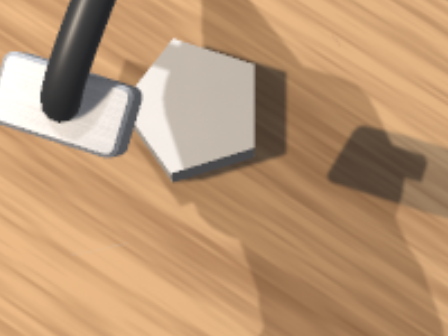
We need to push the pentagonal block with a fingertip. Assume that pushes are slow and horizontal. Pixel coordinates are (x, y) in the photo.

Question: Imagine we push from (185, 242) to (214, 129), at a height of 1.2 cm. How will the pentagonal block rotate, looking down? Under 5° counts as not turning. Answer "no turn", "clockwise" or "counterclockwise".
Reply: counterclockwise
